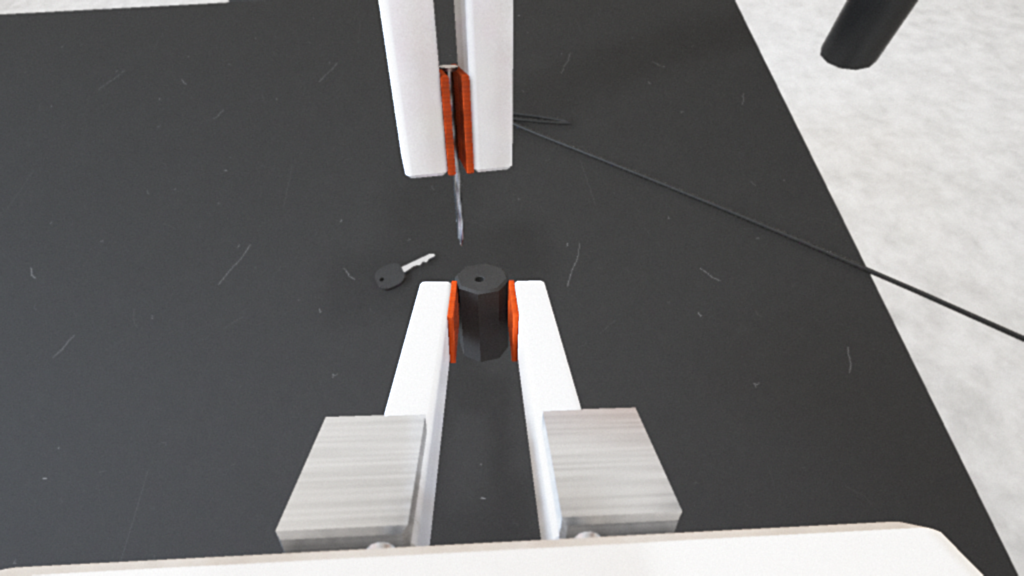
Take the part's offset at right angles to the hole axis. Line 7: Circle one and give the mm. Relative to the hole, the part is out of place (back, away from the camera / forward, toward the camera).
Forward, toward the camera, 4 mm

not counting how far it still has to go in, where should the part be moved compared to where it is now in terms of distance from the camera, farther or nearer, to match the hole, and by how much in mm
farther, 4 mm

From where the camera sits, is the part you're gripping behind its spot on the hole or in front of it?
In front

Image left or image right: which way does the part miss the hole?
Image left

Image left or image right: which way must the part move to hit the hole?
Image right

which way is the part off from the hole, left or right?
left
